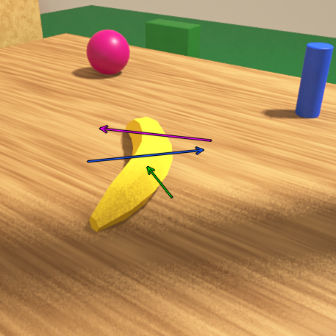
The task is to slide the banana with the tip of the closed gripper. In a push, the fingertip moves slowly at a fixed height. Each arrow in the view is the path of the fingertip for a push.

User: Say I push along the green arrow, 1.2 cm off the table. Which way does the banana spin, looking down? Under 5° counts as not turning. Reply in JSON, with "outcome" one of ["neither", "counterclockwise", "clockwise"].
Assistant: {"outcome": "clockwise"}
